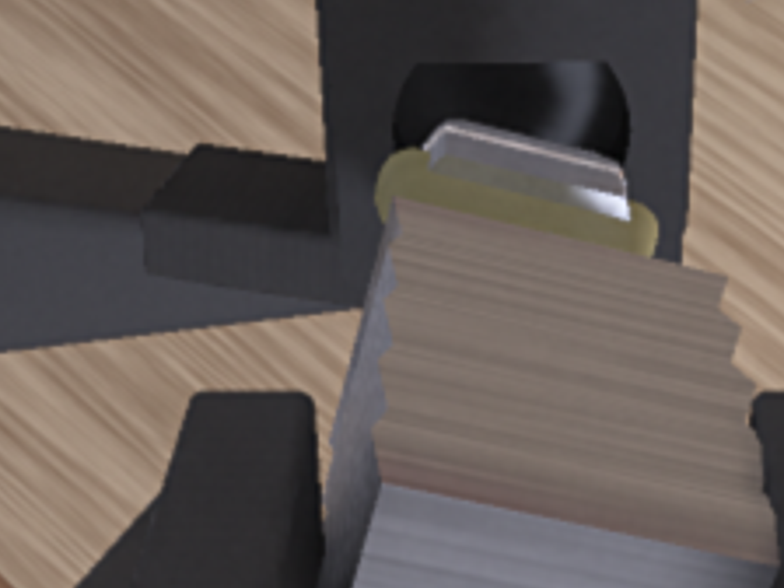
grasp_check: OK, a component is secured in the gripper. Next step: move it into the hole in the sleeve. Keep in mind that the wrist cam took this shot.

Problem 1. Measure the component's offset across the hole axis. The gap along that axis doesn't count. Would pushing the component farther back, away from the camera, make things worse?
Yes
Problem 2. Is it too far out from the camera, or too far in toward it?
Too far out from the camera, 2.7 mm.
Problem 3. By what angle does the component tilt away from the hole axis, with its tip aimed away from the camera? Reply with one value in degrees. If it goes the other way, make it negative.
-0.2
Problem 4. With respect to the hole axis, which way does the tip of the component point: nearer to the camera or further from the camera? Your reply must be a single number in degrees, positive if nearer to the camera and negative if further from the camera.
+0.2
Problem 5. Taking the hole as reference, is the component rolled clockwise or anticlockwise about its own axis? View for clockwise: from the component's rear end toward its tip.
clockwise
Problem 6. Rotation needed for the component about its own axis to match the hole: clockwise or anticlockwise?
anticlockwise
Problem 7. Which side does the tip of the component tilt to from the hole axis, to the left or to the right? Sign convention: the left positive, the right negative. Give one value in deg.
-1.0
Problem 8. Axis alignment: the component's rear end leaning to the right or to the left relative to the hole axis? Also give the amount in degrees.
left, 1.0°
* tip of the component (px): x=516, y=180
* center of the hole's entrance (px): x=512, y=133
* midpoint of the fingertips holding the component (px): x=533, y=508
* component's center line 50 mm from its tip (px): x=533, y=568
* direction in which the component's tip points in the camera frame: [-0.04, -0.50, 0.86]
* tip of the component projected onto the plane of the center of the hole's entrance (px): x=515, y=164
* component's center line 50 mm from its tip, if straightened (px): x=548, y=563
